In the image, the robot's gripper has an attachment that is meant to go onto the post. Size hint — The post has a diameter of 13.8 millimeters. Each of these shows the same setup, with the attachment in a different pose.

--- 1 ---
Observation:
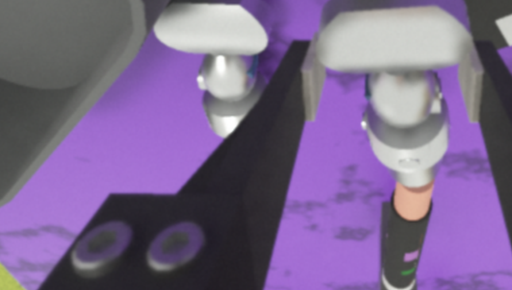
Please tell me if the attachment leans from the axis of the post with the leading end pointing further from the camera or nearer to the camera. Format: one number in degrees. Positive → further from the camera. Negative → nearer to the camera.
+6.1

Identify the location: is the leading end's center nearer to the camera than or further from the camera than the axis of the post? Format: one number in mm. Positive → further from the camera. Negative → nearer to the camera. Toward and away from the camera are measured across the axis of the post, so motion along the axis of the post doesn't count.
-0.9

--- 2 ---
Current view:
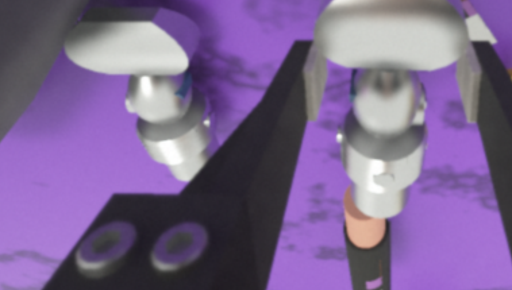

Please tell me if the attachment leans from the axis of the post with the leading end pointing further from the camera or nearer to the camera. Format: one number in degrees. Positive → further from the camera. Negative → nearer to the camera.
-6.0

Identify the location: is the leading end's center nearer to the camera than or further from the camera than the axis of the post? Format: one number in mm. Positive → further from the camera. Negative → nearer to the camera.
+0.1
